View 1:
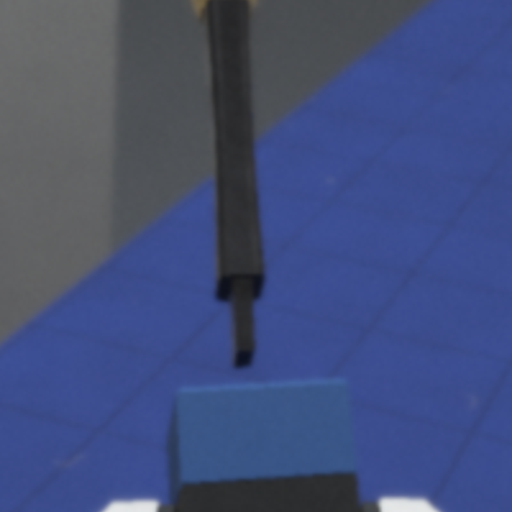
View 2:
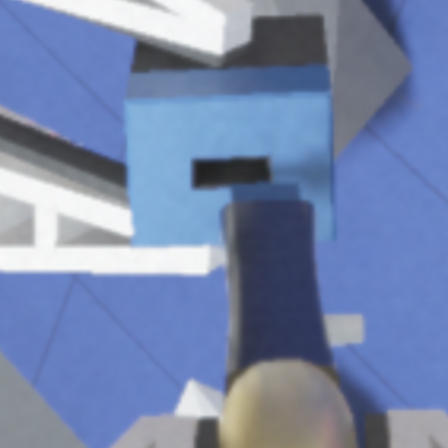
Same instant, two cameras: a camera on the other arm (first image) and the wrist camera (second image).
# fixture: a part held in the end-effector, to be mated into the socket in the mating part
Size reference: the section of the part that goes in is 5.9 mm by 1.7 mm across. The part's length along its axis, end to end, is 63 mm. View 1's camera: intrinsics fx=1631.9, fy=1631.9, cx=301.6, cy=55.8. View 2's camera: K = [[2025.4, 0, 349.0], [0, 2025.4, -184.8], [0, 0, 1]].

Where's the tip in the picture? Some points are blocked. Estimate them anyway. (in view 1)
[243, 359]
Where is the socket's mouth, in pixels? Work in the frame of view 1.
[252, 407]
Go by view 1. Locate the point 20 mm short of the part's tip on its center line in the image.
[233, 155]
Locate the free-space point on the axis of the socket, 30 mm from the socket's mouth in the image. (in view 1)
[228, 93]
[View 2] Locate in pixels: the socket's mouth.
[231, 172]
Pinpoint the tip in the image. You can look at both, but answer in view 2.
[264, 192]
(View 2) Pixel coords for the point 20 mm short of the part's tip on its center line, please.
[273, 296]
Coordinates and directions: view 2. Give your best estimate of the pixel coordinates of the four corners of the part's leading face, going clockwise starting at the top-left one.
[230, 183], [298, 181], [298, 200], [230, 202]
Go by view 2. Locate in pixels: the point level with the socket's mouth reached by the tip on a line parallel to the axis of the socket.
[264, 170]
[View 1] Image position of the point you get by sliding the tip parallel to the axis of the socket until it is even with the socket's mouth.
[248, 415]
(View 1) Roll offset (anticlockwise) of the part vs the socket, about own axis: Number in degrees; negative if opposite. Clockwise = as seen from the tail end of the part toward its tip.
-1
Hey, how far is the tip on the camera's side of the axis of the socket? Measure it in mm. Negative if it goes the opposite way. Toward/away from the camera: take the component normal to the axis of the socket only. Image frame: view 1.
-3
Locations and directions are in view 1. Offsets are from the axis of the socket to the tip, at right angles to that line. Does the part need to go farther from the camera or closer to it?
Closer to the camera, by 3 mm.
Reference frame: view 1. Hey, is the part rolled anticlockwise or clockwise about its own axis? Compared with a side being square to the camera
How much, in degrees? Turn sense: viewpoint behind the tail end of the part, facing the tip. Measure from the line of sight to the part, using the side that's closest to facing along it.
5° anticlockwise
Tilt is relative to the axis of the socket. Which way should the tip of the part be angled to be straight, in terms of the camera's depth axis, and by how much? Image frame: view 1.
Away from the camera, 2°
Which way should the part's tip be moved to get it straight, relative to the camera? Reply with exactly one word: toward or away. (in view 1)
away
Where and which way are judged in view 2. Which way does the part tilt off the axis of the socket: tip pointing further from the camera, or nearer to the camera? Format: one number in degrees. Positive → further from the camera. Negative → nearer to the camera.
-1
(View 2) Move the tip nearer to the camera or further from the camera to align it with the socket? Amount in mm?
0 mm
